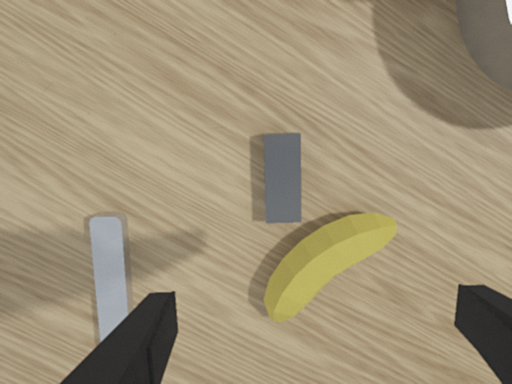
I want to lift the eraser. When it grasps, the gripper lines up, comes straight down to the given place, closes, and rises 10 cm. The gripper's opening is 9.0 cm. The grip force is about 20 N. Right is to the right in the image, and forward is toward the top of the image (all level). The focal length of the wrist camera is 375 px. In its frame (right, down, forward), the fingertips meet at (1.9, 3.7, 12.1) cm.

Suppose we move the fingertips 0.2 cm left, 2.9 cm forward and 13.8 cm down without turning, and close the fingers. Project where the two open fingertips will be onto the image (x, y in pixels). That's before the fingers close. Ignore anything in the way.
(214, 160) and (349, 157)

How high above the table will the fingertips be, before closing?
0.3 cm

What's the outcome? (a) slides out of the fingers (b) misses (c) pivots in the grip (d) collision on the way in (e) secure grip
e

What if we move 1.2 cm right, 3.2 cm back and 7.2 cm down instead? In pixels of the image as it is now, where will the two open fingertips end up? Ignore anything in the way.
(230, 292) and (399, 288)

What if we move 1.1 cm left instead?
(142, 311) and (421, 304)
